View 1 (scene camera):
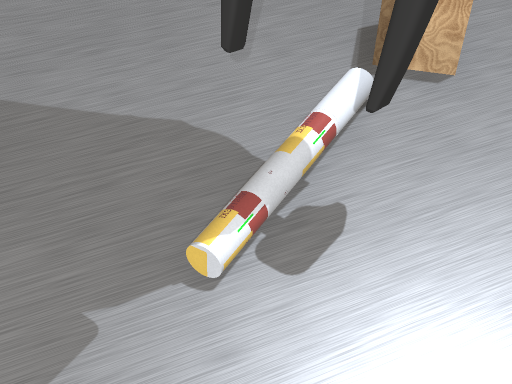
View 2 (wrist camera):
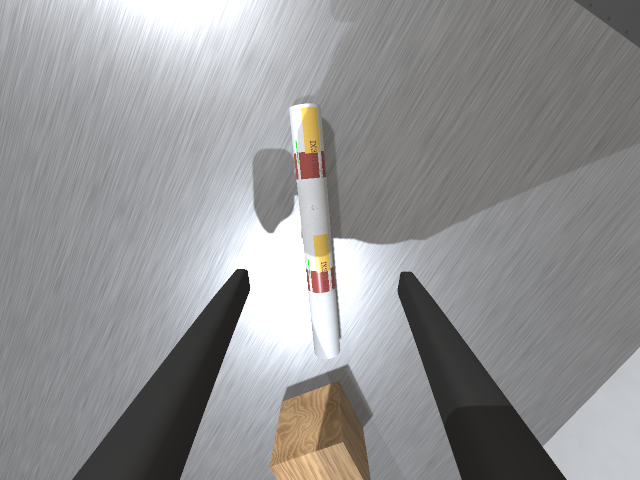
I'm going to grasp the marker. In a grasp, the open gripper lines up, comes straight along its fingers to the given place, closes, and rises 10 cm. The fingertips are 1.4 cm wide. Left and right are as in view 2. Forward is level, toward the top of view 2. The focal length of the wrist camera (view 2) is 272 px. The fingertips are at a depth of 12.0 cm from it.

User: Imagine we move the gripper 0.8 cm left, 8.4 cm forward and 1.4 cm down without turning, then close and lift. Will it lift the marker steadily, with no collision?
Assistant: No
